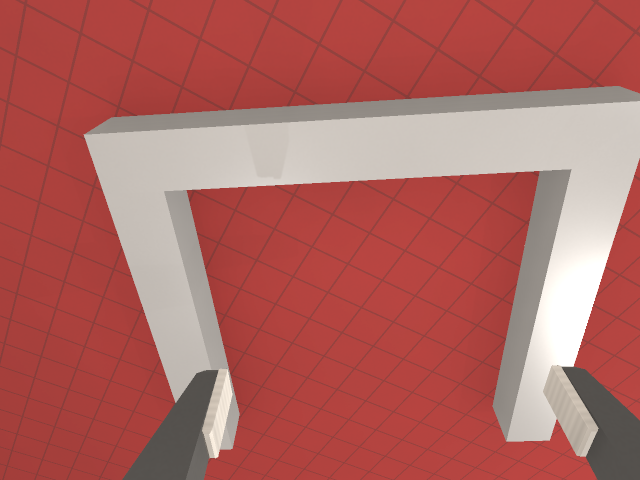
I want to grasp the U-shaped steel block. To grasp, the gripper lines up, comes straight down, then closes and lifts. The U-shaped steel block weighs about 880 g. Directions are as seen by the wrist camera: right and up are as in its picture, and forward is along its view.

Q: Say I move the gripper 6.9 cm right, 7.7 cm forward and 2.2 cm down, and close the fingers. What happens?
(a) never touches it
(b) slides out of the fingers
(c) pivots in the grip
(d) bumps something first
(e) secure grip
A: c
